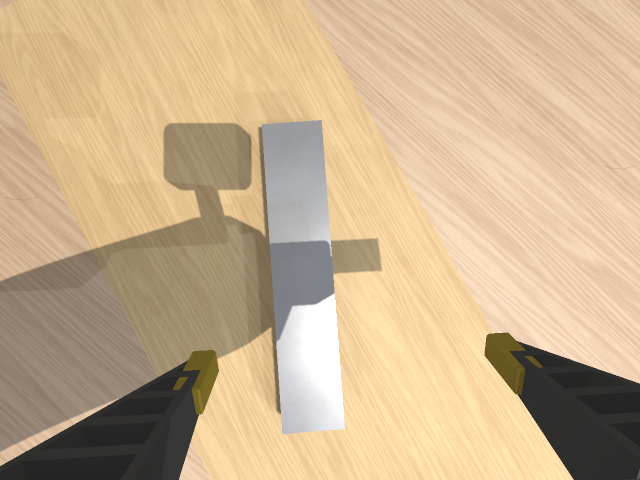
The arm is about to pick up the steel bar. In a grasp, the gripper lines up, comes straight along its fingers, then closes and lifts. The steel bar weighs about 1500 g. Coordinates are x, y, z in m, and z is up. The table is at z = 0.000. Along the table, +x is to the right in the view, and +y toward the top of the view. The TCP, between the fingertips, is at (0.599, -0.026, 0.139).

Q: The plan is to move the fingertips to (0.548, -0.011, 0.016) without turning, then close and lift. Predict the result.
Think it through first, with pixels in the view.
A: Open fingertips: (192, 283) and (318, 276)
Their height above the table: 0.016 m
Way in: a finger hits the steel bar at (329, 286).
Answer: A finger hits the steel bar on the way in.
